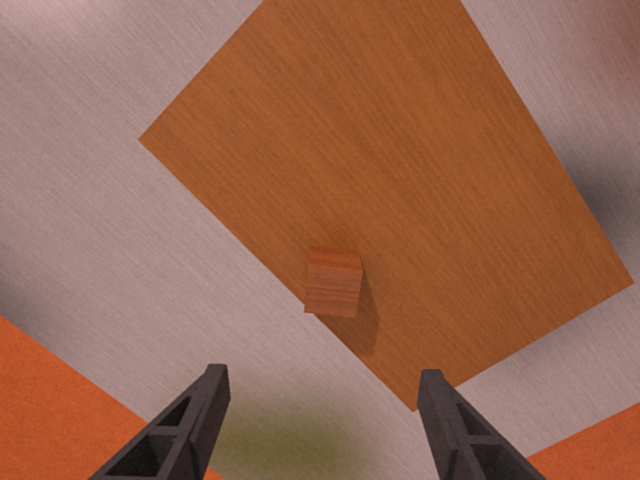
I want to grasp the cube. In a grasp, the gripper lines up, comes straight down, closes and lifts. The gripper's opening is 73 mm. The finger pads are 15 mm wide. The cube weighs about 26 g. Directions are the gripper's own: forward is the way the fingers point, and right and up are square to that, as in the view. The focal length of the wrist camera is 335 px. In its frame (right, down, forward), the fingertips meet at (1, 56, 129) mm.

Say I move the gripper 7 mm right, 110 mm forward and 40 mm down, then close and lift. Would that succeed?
No.
